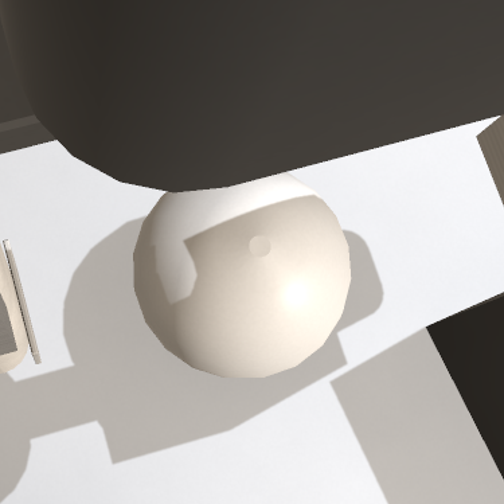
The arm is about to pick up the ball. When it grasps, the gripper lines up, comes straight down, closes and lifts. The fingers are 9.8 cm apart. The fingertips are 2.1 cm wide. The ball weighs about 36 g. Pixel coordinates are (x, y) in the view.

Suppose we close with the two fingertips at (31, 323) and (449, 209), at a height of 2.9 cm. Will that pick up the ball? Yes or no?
Yes
